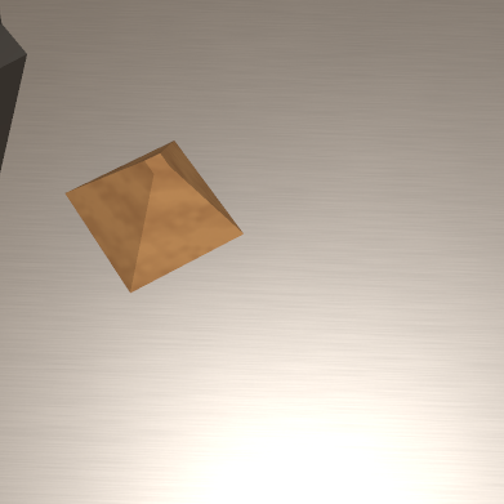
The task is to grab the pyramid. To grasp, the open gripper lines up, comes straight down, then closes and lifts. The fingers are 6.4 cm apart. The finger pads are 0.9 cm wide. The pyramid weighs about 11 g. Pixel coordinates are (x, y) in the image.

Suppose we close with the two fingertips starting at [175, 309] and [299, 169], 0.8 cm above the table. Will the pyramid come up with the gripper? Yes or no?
No
